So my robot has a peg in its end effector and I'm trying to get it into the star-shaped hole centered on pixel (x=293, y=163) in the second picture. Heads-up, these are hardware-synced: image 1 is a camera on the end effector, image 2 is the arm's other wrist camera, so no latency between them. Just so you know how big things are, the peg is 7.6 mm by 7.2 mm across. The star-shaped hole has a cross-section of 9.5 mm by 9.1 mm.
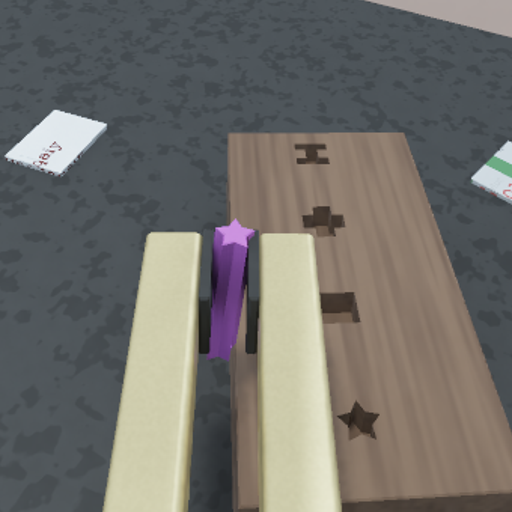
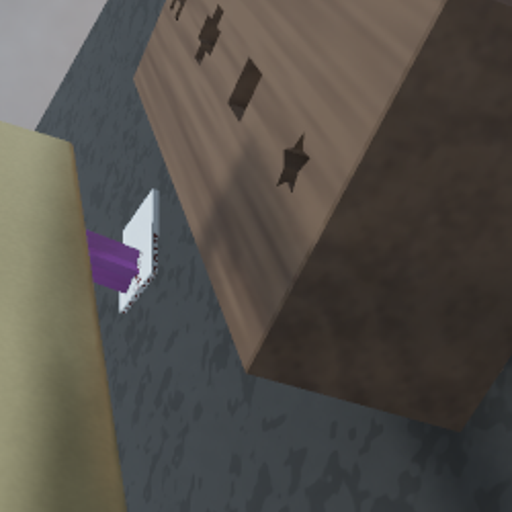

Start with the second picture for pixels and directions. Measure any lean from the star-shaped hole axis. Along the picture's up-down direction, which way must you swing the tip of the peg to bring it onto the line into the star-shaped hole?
Upward
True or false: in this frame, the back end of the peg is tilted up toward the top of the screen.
True
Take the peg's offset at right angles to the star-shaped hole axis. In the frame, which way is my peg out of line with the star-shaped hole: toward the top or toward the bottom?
bottom
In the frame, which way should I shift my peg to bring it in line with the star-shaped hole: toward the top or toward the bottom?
top
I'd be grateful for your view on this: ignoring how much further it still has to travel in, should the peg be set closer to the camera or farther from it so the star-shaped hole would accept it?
closer
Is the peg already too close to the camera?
No
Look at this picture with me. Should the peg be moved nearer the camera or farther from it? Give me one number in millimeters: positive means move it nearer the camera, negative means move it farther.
+22.1 mm
